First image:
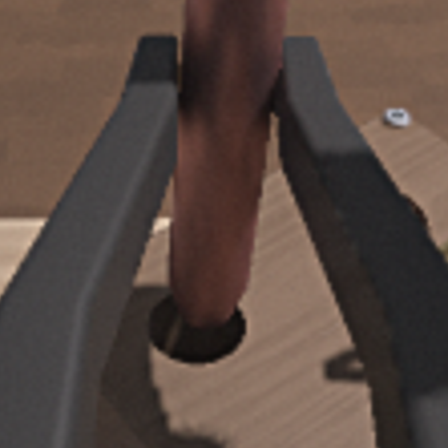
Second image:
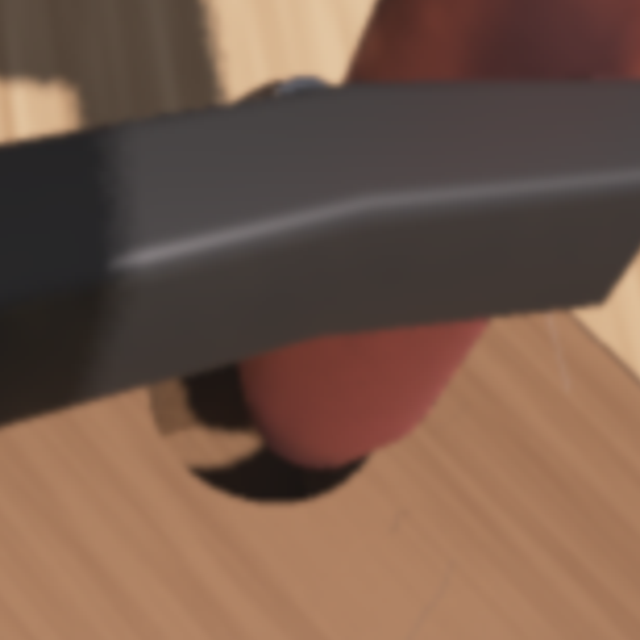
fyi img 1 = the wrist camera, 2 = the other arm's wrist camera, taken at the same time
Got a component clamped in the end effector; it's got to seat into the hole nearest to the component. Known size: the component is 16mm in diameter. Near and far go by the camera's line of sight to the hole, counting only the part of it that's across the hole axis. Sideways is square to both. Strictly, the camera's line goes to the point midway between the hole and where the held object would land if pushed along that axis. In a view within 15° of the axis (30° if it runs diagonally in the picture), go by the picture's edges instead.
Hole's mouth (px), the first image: (196, 325)
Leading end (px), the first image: (204, 307)
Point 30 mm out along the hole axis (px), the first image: (198, 222)
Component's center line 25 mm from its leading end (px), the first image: (213, 221)
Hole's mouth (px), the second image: (265, 394)
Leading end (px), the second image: (314, 404)
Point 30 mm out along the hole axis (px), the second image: (340, 209)
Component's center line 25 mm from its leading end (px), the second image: (386, 270)
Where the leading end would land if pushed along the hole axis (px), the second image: (310, 412)
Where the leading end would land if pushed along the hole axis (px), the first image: (204, 312)
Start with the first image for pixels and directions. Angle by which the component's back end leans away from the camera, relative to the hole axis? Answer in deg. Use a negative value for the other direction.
0
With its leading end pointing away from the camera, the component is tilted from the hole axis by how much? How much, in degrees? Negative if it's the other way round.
0
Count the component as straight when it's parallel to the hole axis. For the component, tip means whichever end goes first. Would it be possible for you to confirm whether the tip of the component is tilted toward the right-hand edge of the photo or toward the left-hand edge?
It is tilted toward the left-hand edge.
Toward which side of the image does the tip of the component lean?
Left
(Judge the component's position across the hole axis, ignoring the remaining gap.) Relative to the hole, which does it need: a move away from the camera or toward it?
toward
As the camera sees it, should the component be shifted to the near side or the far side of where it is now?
the near side
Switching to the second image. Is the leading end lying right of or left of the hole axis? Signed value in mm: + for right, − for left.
4.0
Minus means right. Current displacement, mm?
-4.0 mm
